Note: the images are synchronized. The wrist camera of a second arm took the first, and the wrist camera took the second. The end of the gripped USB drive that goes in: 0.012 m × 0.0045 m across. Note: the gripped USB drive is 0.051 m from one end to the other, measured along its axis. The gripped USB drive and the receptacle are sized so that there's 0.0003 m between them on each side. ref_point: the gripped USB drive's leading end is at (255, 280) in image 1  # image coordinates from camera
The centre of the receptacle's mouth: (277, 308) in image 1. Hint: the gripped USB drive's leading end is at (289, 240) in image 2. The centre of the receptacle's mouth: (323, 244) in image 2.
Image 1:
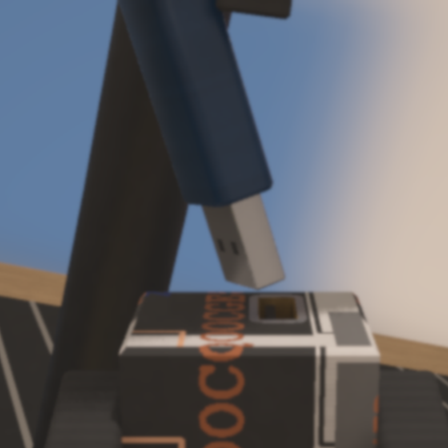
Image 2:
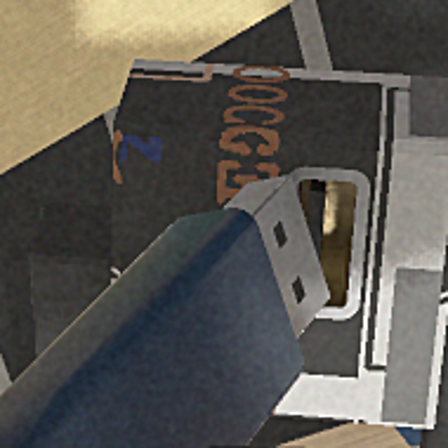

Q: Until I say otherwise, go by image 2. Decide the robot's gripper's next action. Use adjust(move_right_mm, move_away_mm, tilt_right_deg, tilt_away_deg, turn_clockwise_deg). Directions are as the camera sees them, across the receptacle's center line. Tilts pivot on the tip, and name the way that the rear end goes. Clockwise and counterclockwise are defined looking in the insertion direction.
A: adjust(3.1, 1.8, 17, -1, 22)
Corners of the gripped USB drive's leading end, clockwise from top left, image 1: (225, 282), (253, 270), (287, 279), (256, 291)
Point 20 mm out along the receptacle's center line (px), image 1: (278, 158)
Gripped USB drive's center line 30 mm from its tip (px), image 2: (153, 396)
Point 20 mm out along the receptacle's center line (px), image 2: (312, 352)
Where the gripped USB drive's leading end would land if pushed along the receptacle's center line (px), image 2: (291, 223)
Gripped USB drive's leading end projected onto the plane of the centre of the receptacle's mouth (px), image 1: (255, 304)

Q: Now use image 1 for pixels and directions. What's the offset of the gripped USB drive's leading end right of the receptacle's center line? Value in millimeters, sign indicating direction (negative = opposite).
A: -3.0

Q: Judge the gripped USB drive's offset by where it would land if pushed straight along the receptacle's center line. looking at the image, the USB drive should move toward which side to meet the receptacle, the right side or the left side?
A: the right side
